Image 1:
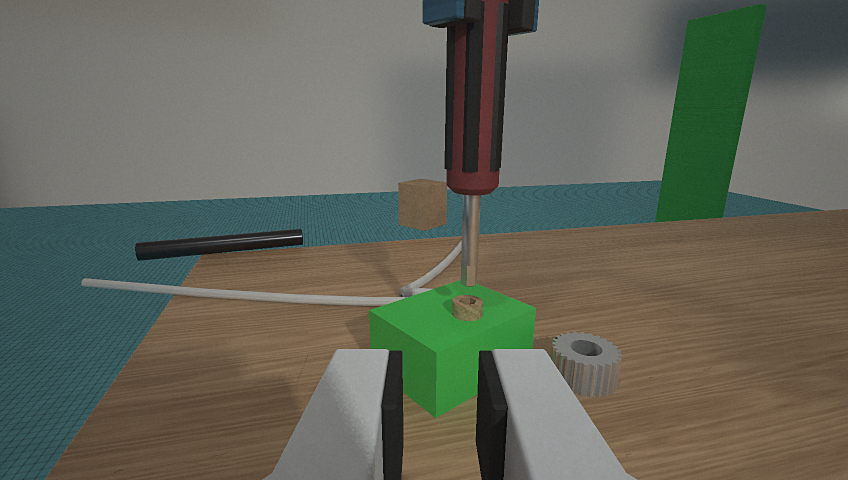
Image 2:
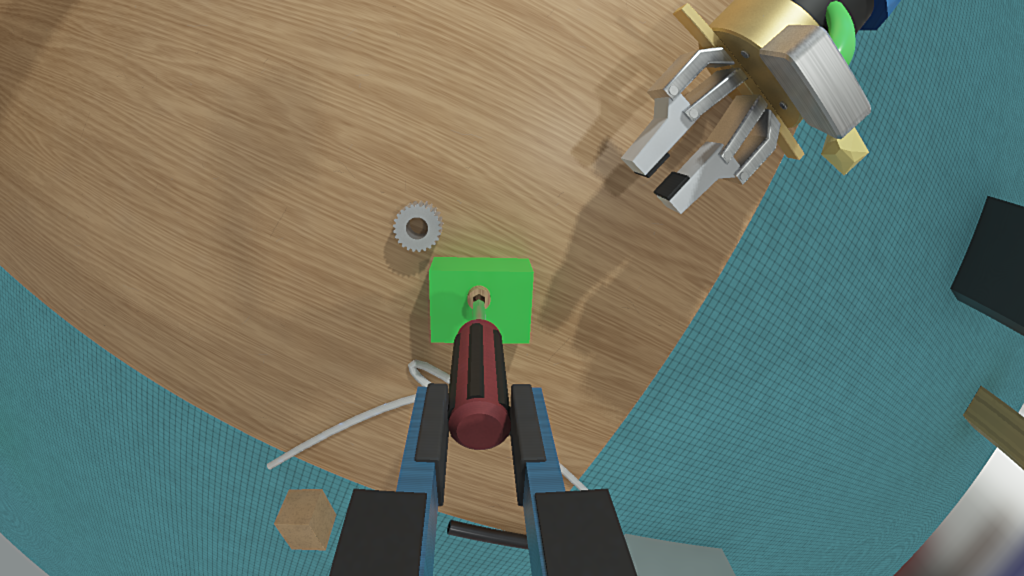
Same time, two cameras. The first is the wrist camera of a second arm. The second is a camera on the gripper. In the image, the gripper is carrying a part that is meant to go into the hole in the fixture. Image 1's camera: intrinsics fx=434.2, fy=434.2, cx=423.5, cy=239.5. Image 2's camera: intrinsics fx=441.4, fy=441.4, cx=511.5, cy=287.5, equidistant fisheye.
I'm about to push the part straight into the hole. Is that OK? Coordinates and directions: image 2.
Yes. It's lined up and straight, so guide it straight in.

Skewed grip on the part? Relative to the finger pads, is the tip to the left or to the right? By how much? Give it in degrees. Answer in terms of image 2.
0°

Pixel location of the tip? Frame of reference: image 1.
(468, 284)

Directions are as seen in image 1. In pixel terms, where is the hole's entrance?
(467, 301)

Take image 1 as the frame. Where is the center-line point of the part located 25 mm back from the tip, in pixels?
(470, 230)

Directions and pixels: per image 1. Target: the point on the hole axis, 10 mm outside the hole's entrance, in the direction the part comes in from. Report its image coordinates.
(468, 280)

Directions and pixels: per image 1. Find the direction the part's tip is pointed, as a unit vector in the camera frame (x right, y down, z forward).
[0.00, 0.96, 0.29]

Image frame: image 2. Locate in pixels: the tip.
(478, 305)

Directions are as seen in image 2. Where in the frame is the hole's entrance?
(478, 300)

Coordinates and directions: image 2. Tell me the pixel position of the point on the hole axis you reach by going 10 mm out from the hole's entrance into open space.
(478, 306)

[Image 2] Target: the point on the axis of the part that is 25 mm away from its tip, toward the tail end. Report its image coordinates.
(478, 322)

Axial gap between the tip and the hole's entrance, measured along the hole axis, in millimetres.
8.4 mm

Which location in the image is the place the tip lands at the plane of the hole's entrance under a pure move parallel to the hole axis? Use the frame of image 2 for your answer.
(478, 299)

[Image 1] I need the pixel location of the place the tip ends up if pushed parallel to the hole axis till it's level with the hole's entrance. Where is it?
(468, 301)

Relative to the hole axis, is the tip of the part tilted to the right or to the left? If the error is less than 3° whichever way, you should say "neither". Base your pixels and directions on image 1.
neither
